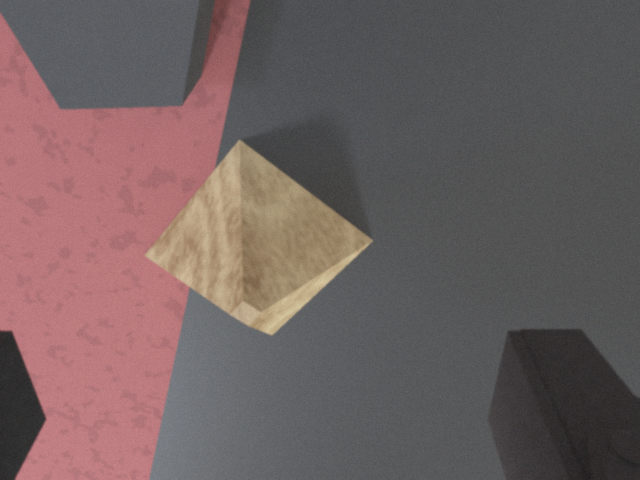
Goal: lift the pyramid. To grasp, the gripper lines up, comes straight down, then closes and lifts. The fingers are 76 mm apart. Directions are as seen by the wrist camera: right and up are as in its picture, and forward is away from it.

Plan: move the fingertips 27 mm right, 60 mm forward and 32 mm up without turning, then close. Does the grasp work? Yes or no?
No
